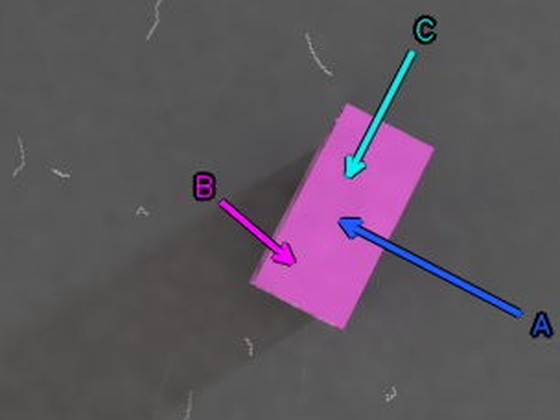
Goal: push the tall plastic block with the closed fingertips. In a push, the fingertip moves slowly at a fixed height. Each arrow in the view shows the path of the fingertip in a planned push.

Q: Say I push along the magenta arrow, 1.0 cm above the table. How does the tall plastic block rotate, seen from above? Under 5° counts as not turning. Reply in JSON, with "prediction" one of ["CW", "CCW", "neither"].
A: {"prediction": "CCW"}
